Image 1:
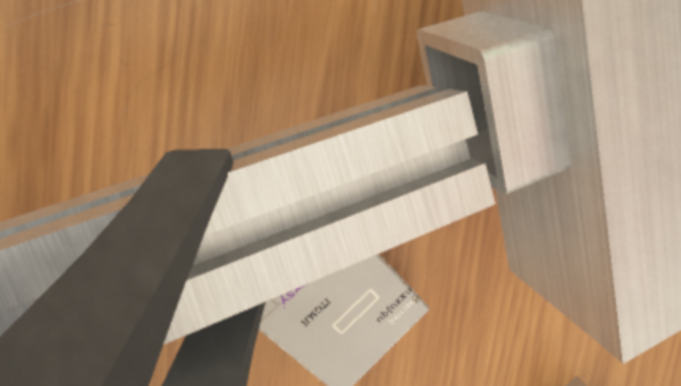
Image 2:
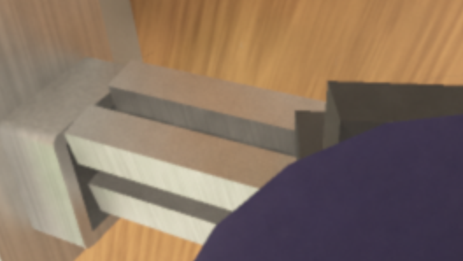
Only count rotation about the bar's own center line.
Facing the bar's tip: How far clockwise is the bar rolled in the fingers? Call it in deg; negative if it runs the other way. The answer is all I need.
25.4
